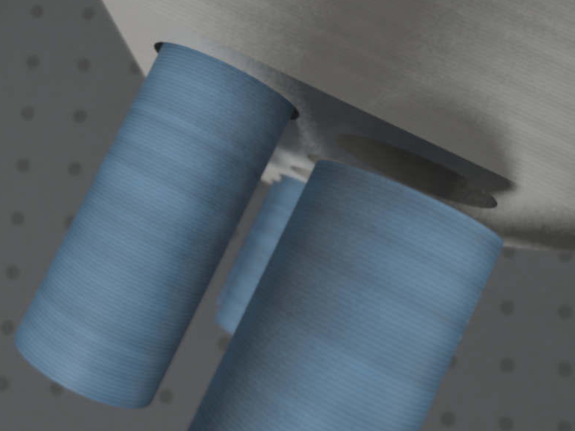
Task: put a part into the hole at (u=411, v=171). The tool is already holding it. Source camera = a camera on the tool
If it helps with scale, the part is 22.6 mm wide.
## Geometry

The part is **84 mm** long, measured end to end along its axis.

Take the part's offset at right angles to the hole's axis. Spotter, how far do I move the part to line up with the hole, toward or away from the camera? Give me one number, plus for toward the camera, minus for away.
-20 mm
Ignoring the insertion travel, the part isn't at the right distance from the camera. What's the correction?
Move it farther from the camera.
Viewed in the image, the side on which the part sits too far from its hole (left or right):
Right
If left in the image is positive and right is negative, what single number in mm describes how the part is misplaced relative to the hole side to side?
-1 mm
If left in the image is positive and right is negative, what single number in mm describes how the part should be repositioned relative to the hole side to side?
+1 mm
